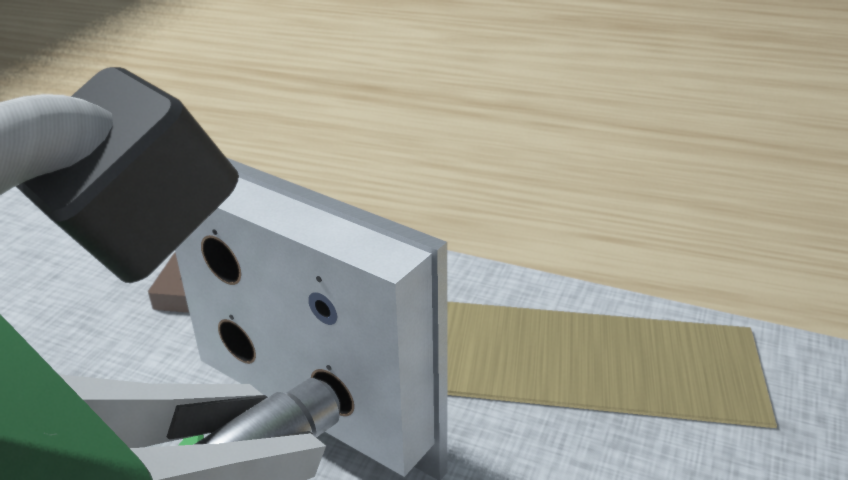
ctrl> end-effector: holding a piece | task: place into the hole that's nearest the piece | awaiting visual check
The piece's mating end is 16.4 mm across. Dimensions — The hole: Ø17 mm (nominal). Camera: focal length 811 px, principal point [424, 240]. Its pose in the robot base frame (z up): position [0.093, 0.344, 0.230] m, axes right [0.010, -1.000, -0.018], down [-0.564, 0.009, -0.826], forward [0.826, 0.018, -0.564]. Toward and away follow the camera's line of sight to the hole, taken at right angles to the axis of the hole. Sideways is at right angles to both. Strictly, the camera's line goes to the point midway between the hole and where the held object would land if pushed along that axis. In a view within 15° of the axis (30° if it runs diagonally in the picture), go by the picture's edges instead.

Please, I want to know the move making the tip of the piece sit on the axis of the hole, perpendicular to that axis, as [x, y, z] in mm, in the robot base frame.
[3.3, 4.7, -7.8]
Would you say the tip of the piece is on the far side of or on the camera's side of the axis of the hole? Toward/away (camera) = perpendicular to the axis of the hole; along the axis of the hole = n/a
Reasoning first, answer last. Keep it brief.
Tip at [327, 397], hole at [332, 392]
Gap along the axis ≈ 7.7 mm
Pushed straight in, it lands at [343, 382]
Its miss has a component of 15.5 px towards the camera
Scale that way ≈ 1.61 px/mm
Offset = 15.5 / 1.61 = 9.6 mm
Final answer: camera's side
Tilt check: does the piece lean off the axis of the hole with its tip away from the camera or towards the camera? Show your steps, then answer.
If it were straight, the piece would be seen about 60° from end-on
It's seen about 64° from end-on
Its rear end leans 64 - 60 = 4° away from the camera, so its tip points towards the camera
Final answer: towards
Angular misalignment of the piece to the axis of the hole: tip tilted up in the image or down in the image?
down
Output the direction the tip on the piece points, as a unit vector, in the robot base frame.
[0.73, -0.69, -0.03]
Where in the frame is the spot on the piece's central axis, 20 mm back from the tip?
[276, 431]
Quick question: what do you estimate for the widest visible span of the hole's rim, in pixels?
52 px
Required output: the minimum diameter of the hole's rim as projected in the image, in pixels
26 px
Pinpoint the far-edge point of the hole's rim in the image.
[322, 401]
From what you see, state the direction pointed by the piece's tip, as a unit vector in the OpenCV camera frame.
[0.69, -0.40, 0.60]
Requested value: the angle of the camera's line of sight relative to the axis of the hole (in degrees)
60°
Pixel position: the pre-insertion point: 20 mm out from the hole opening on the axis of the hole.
[290, 431]
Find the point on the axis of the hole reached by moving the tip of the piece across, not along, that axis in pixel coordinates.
[316, 407]
